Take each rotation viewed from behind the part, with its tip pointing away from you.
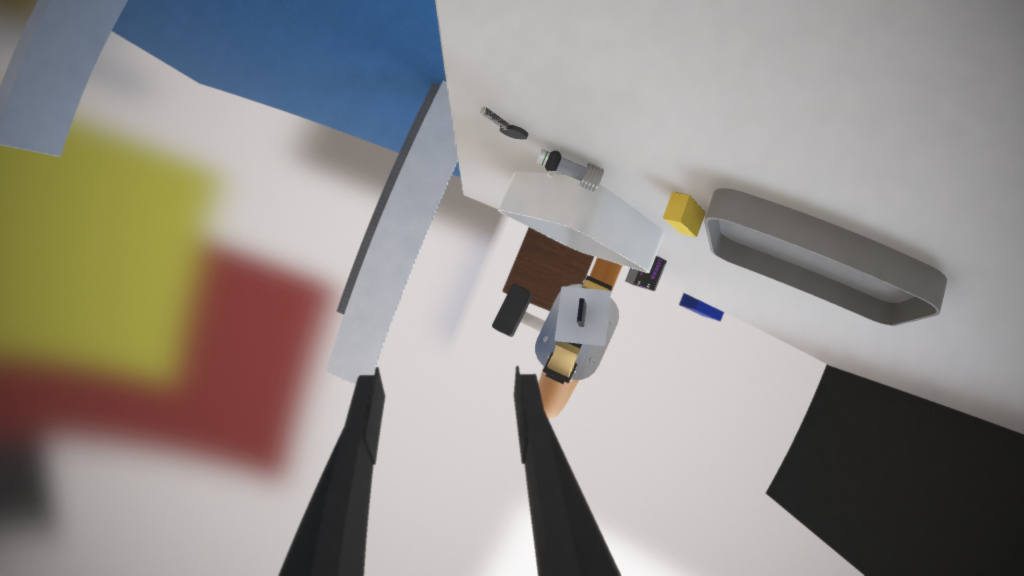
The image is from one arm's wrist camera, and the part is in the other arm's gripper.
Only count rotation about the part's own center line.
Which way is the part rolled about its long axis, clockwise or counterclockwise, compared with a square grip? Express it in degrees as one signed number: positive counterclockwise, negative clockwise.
-18
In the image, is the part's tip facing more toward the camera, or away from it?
toward
